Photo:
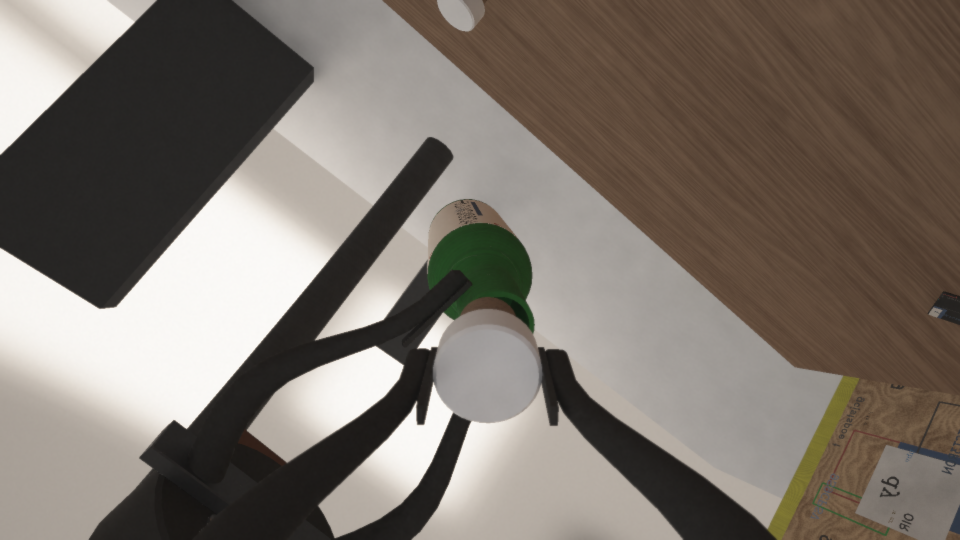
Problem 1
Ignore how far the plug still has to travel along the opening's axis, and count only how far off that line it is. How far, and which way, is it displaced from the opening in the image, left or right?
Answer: 3.0 mm left
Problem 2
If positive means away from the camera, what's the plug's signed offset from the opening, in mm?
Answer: -2.7 mm
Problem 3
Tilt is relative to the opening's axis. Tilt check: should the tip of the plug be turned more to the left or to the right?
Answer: left
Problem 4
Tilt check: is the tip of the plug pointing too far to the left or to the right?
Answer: right
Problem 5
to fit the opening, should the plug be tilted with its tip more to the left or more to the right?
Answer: left
